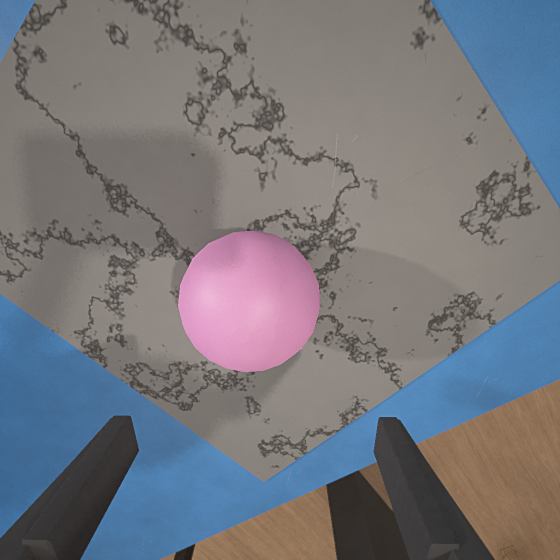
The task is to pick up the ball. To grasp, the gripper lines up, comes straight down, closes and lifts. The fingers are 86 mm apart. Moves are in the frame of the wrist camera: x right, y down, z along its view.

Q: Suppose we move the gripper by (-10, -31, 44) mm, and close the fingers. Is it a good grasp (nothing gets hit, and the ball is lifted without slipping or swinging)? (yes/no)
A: yes
